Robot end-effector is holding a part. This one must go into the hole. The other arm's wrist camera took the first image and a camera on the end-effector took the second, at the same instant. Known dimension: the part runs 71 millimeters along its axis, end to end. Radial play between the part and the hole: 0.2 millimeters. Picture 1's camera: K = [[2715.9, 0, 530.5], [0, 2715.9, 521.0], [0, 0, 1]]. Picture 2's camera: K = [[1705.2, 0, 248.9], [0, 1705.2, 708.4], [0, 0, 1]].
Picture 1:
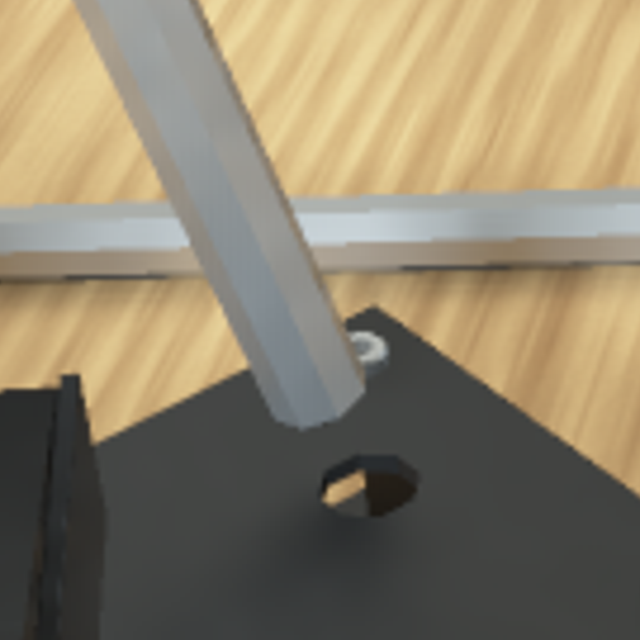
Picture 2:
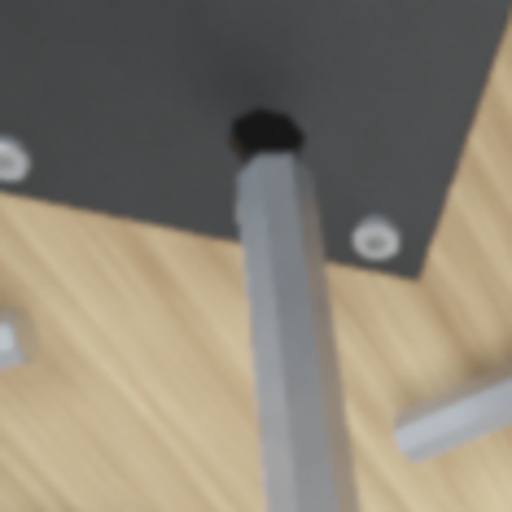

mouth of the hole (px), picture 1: (369, 484)
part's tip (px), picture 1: (321, 397)
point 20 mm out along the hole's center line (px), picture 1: (344, 249)
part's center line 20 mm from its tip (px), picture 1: (212, 164)
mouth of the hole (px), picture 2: (266, 140)
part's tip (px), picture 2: (274, 186)
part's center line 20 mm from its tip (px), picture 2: (290, 322)
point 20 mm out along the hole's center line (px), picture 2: (239, 300)
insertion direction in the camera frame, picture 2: [0.12, -0.85, 0.51]
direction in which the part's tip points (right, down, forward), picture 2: [-0.05, -0.74, 0.67]
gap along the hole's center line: 8.2 mm
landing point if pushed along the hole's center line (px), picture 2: (285, 123)
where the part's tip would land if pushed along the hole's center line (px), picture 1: (332, 490)
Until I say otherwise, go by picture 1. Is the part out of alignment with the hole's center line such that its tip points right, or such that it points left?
right
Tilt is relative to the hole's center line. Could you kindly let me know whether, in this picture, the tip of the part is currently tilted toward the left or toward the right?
The tip is tilted toward the right.
